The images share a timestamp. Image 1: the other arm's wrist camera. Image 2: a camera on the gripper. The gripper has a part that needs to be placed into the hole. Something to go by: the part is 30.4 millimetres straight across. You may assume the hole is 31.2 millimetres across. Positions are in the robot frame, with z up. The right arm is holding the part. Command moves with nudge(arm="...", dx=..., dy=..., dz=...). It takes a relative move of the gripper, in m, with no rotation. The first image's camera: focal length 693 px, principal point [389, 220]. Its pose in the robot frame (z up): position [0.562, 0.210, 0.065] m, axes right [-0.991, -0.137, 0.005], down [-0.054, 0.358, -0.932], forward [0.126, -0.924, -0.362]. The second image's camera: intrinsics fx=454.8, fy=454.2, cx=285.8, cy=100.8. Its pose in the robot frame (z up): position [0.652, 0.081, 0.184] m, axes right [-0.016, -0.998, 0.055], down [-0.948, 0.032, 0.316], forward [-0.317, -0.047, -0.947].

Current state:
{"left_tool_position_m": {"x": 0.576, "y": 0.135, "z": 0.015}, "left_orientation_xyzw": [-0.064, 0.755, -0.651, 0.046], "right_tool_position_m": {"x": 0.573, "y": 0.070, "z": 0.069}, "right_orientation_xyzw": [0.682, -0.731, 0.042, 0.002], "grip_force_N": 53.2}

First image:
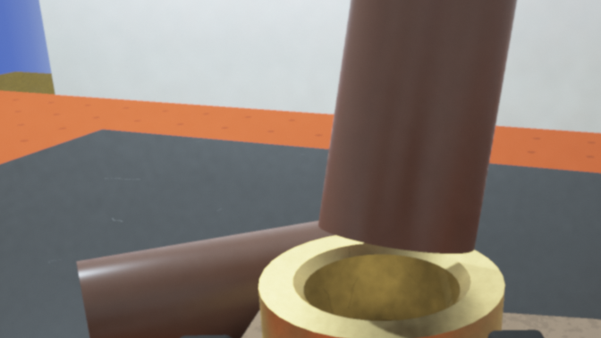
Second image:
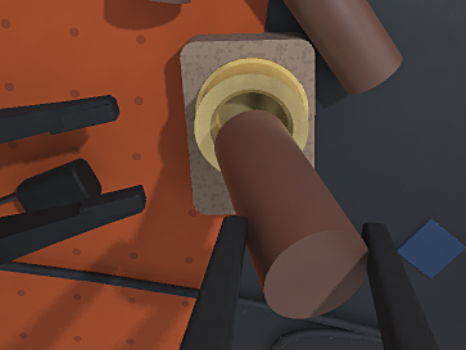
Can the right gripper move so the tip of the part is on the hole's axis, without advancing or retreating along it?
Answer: nudge(arm="right", dx=0.003, dy=0.000, dz=0.000)
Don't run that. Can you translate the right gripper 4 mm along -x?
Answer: nudge(arm="right", dx=-0.004, dy=0.000, dz=0.000)
